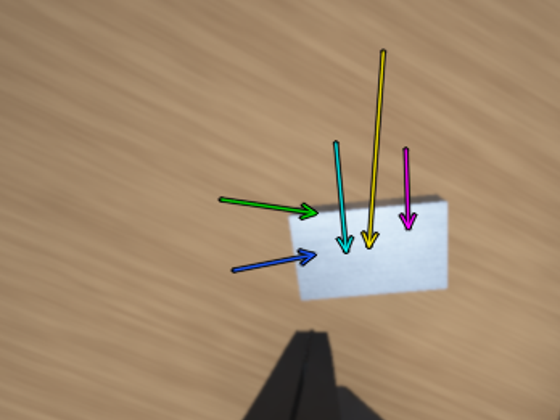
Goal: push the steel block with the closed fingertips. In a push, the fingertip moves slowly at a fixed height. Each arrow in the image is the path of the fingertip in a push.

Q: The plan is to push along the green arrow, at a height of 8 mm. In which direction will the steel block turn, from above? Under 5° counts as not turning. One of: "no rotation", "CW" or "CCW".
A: CW
